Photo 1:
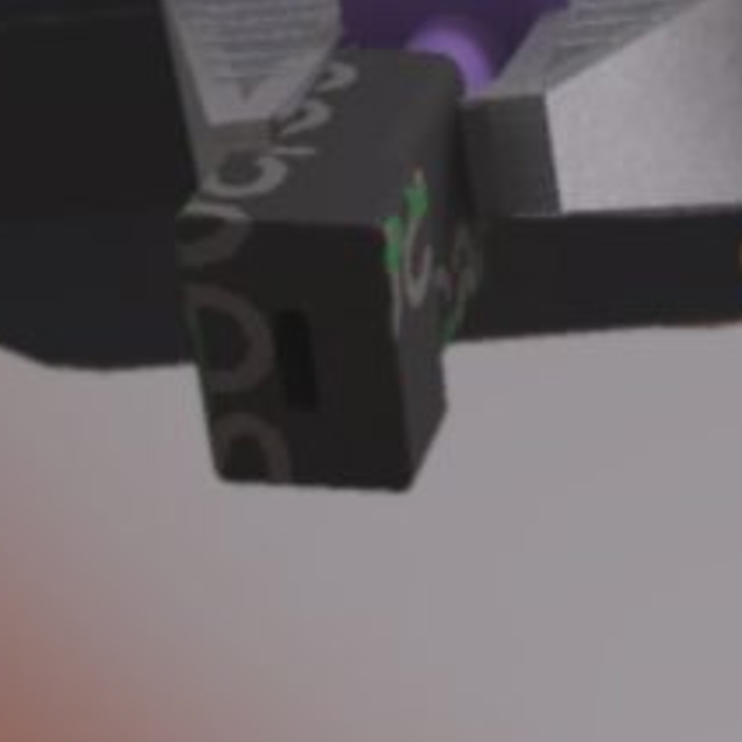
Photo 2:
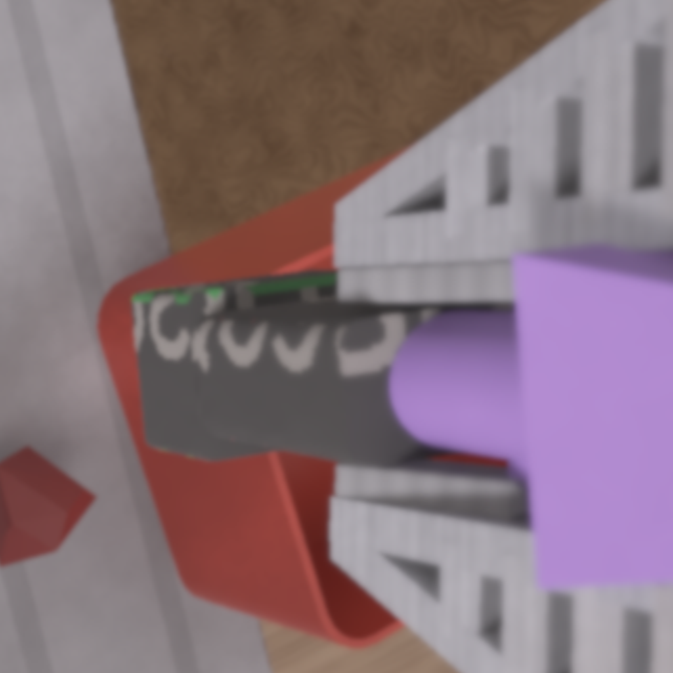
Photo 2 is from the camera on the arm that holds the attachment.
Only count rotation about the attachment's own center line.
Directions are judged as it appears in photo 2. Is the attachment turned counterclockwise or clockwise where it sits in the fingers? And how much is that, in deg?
7° counterclockwise
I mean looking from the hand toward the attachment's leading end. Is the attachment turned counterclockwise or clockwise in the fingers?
Counterclockwise
